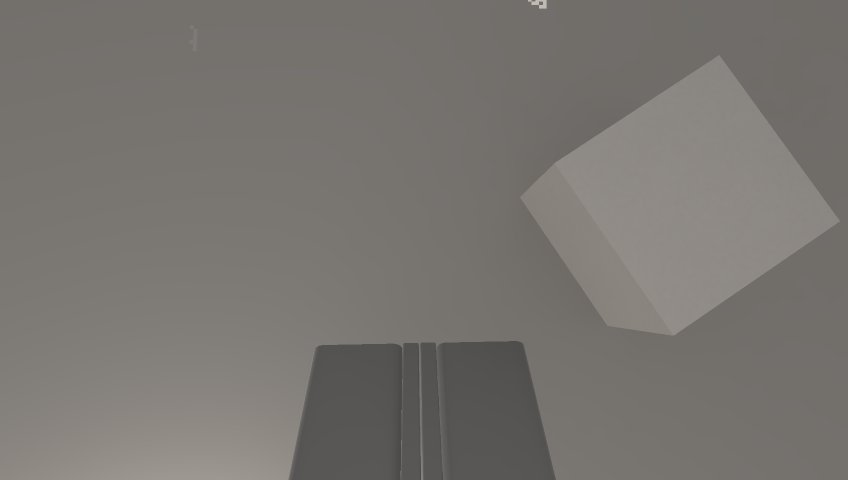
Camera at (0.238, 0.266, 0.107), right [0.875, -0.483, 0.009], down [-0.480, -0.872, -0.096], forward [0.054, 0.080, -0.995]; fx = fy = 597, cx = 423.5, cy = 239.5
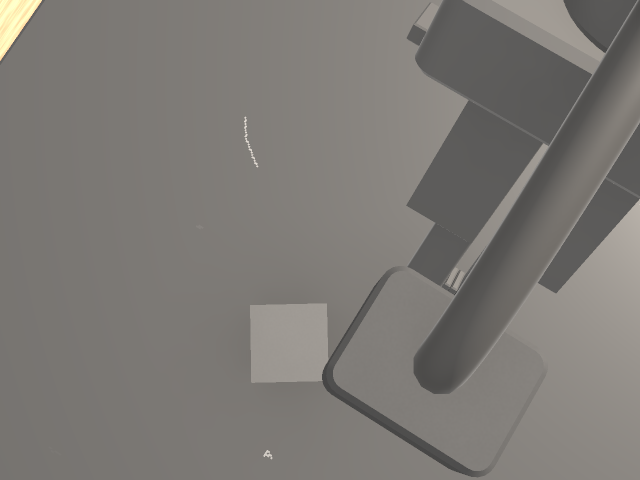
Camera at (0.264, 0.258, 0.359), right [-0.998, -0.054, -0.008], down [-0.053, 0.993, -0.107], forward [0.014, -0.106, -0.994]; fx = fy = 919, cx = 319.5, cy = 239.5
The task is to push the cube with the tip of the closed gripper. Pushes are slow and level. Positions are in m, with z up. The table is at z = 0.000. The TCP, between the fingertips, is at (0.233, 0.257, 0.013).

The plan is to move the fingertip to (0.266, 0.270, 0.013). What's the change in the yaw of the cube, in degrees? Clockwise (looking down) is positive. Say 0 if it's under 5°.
20
